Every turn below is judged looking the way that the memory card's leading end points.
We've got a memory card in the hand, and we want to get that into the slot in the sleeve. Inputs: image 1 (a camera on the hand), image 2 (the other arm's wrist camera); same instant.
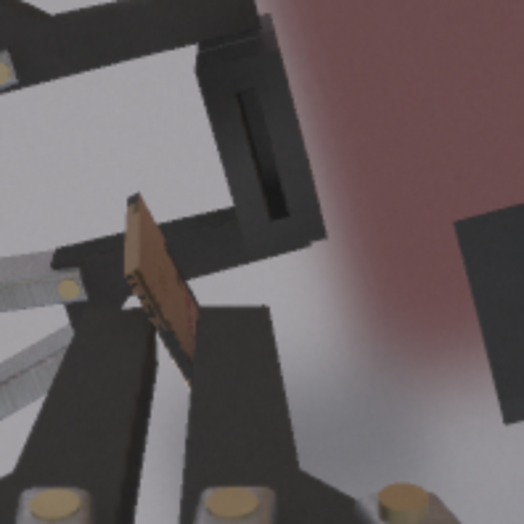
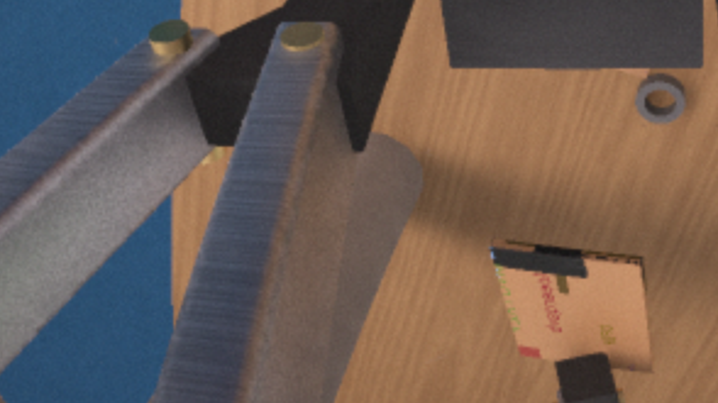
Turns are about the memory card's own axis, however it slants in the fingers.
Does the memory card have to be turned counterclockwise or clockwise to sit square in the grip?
clockwise
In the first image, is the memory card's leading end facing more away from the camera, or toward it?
away
